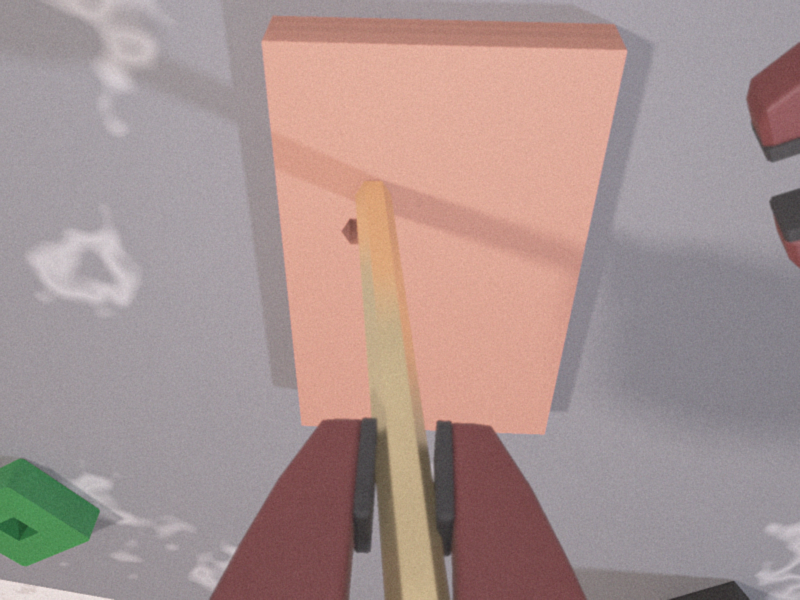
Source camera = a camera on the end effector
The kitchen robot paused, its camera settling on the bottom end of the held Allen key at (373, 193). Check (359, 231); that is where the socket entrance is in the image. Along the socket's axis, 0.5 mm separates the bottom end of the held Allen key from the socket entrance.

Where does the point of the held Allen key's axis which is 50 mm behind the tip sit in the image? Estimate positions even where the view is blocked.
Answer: (394, 389)
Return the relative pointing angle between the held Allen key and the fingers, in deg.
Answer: 6 degrees
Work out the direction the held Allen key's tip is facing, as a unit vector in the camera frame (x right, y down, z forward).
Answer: [-0.07, -0.62, 0.78]
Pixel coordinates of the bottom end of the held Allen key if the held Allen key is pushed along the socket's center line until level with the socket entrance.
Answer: (373, 192)
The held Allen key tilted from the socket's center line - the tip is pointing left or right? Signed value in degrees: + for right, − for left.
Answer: -6
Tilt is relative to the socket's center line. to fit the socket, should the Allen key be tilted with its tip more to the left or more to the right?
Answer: right
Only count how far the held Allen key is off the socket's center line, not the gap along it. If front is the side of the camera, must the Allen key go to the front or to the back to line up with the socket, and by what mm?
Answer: To the back, 9 mm.
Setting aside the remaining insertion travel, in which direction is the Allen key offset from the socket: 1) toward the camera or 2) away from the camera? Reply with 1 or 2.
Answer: 1
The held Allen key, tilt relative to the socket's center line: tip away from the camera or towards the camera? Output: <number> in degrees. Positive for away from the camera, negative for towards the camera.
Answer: 4
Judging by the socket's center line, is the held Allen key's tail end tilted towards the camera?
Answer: yes
